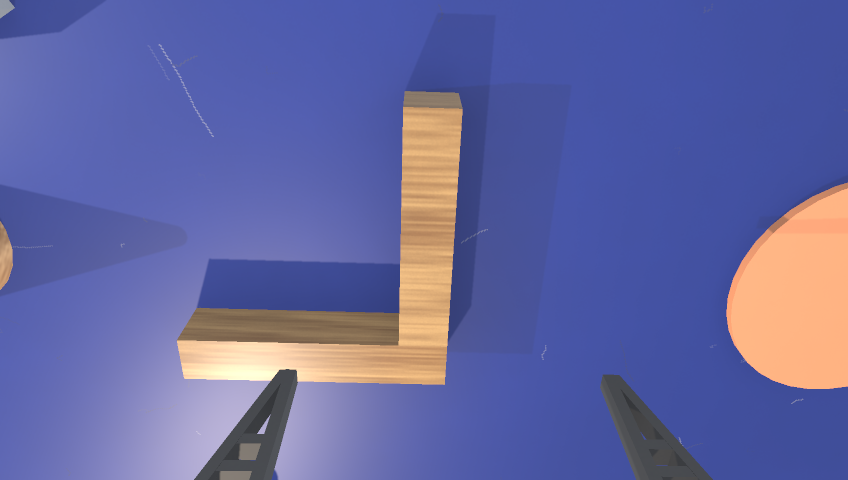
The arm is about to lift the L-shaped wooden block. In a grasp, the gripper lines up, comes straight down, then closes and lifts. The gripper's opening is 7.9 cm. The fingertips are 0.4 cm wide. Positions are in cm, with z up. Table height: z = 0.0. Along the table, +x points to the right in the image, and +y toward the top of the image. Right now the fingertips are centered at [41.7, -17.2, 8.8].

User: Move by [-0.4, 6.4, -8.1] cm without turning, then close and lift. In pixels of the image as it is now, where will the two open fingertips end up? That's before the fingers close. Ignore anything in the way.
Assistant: [313, 64] and [549, 70]

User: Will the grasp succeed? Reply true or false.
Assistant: false
